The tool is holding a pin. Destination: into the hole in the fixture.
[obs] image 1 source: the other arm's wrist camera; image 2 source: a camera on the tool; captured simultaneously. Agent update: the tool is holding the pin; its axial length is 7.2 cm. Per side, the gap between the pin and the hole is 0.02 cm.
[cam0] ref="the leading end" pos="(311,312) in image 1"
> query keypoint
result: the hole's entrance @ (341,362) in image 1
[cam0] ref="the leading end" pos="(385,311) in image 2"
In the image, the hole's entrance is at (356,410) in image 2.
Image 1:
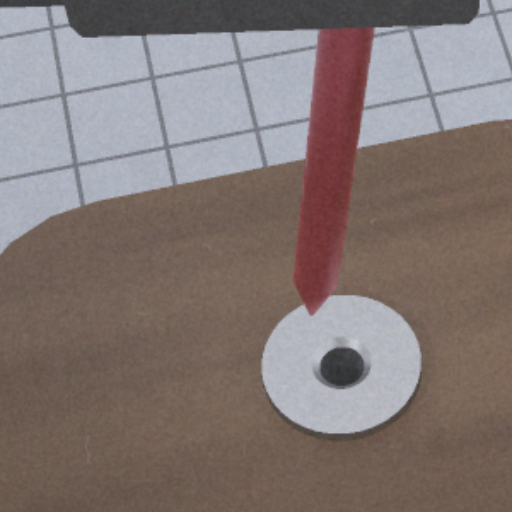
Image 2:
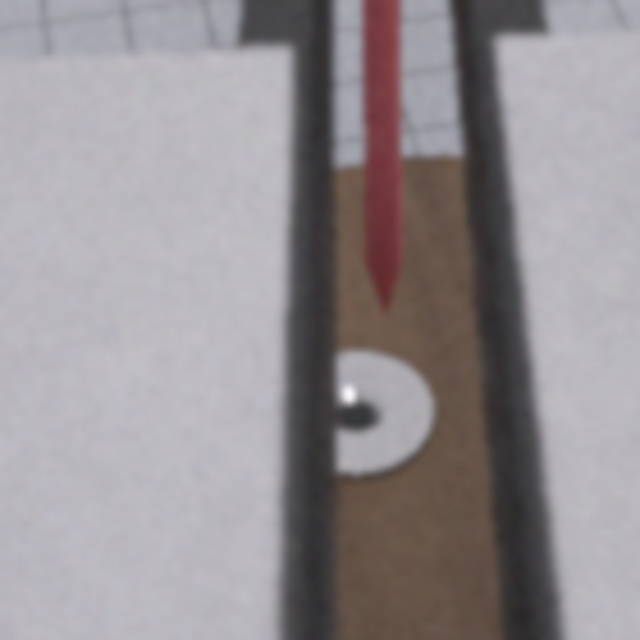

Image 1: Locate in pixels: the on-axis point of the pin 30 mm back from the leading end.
(346,32)

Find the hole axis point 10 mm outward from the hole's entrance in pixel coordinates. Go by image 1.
(333,294)

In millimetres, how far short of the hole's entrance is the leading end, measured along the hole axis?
11.7 mm

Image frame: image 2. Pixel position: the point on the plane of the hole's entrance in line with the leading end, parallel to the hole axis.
(387,423)

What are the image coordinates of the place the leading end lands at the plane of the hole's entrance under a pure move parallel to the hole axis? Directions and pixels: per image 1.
(323,392)

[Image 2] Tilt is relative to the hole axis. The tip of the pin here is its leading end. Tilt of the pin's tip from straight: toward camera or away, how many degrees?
Toward, 7.7°

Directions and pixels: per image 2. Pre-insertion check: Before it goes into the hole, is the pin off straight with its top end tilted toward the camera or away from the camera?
Its top end is tilted 7.7° away from the camera.

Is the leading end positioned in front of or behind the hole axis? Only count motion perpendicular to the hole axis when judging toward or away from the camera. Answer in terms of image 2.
in front

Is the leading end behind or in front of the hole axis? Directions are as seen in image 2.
in front
